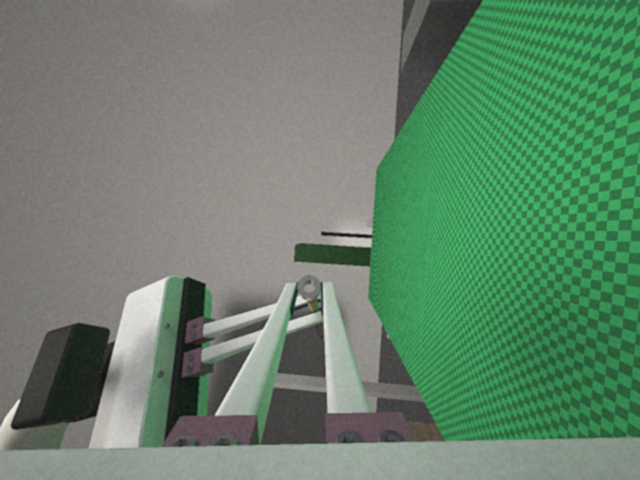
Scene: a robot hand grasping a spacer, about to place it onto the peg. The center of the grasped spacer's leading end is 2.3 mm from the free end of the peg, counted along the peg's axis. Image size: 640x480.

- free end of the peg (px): (311, 299)
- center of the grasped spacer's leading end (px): (309, 289)
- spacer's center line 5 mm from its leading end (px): (309, 287)
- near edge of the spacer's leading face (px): (312, 300)
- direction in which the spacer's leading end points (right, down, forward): [0.01, 0.47, 0.88]
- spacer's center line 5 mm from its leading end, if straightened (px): (308, 287)
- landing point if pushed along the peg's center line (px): (309, 290)
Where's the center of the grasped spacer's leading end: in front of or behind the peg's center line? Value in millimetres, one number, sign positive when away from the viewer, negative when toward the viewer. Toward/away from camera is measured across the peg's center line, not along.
5
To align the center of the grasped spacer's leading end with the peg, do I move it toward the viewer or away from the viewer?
toward
